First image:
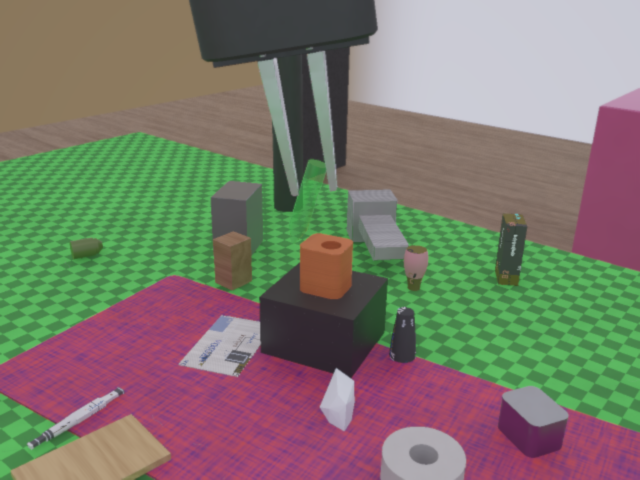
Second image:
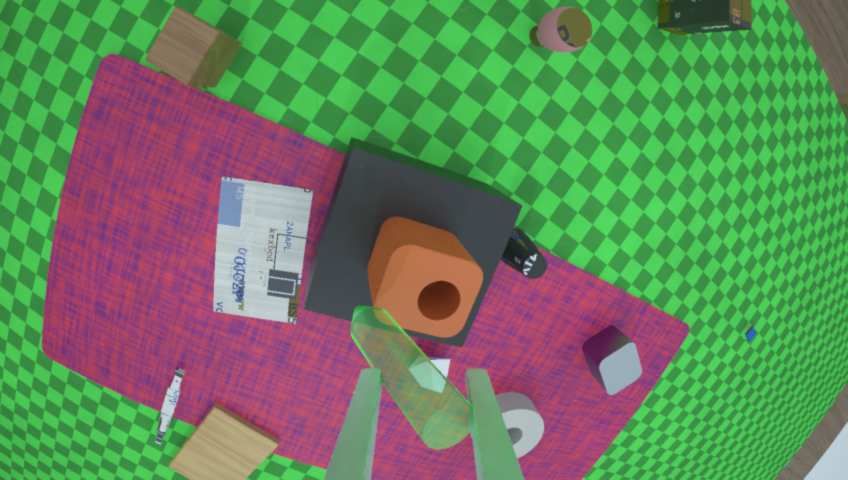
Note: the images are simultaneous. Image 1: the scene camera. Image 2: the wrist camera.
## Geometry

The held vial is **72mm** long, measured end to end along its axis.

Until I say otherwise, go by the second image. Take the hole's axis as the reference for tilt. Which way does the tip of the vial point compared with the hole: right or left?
Left
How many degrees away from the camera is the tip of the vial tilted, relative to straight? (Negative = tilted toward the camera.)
-5°
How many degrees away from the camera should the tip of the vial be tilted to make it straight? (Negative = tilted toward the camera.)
5°
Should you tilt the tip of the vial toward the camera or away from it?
away
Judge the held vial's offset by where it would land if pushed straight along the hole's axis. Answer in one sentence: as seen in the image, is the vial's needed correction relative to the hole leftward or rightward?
Its needed correction is rightward.
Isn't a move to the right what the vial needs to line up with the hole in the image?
Yes
